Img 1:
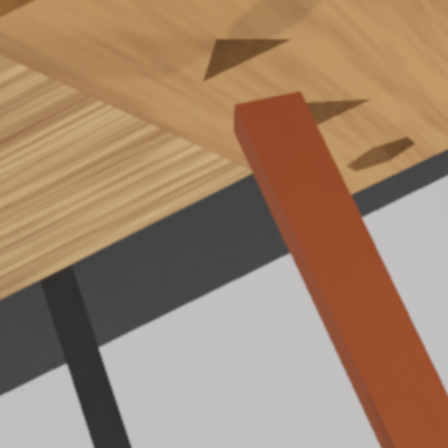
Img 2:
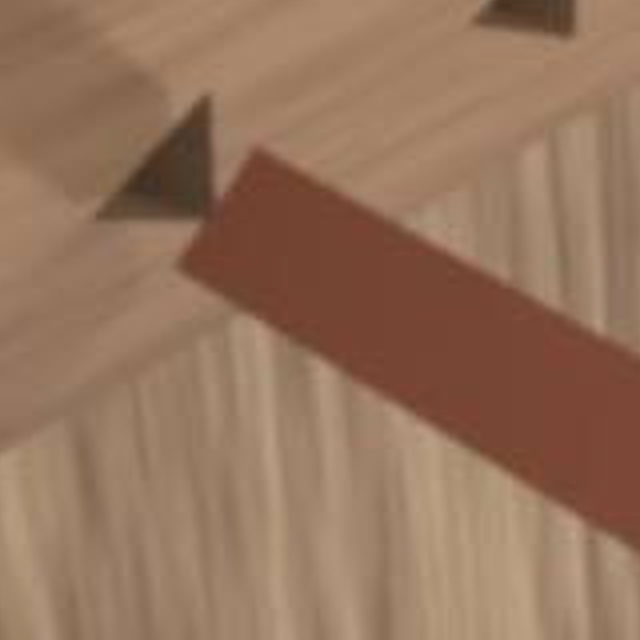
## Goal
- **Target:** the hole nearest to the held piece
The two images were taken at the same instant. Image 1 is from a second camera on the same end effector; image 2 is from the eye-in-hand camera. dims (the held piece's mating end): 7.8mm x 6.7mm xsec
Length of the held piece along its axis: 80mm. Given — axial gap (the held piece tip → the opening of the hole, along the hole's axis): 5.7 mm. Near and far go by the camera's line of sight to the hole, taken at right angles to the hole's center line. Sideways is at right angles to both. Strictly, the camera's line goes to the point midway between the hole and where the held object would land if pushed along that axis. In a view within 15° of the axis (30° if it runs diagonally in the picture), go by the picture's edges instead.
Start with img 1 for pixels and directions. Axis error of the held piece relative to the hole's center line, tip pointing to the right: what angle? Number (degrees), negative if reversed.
-4
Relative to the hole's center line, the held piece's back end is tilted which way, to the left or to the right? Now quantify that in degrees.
4 degrees right
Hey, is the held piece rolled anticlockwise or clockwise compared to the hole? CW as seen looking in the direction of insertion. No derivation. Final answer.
Anticlockwise
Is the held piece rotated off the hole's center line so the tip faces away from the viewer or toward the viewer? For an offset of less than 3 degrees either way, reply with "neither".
neither
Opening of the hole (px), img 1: (237, 53)
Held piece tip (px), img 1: (256, 109)
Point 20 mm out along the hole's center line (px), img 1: (313, 248)
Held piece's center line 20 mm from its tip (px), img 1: (348, 303)
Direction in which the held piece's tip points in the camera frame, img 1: [-0.46, -0.85, 0.26]
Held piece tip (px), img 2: (236, 220)
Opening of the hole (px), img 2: (173, 176)
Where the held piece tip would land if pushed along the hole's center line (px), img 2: (177, 178)
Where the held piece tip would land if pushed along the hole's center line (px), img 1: (235, 55)
